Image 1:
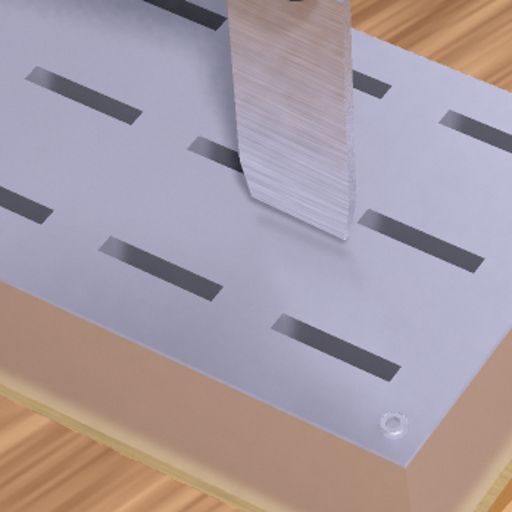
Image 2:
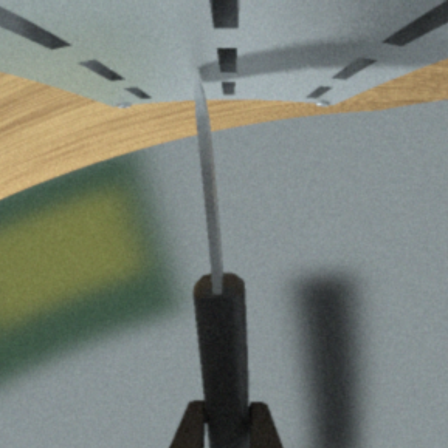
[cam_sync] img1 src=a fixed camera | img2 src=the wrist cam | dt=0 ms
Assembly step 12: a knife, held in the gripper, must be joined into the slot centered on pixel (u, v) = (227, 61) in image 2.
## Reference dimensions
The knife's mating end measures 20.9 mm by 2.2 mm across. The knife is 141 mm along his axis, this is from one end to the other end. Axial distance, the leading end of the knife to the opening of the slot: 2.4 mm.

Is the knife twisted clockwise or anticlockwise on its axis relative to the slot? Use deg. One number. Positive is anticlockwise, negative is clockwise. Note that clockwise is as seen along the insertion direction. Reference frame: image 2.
0
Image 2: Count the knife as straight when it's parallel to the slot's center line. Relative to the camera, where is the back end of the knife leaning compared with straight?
Away from the camera
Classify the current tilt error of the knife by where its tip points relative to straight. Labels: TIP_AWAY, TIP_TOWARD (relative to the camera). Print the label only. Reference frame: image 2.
TIP_TOWARD
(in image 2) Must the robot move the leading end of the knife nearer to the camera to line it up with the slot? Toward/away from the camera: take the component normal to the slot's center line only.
yes
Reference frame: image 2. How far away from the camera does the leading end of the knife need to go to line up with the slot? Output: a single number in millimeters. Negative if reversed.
-15.2
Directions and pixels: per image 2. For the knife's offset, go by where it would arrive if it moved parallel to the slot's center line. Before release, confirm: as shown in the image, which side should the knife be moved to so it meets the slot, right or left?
Right
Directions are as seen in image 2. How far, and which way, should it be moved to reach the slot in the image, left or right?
6.2 mm right
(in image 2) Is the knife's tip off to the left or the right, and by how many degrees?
The left, 4°
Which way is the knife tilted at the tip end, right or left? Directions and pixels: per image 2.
Left
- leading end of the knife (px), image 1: [299, 216]
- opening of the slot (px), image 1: [248, 166]
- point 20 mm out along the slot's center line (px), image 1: [232, 80]
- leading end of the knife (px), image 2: [199, 85]
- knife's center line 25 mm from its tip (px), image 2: [210, 182]
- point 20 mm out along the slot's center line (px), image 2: [230, 152]
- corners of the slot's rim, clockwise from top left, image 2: [216, 47], [237, 47], [236, 72], [220, 72]
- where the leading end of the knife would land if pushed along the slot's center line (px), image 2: [199, 76]
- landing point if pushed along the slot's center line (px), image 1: [301, 226]
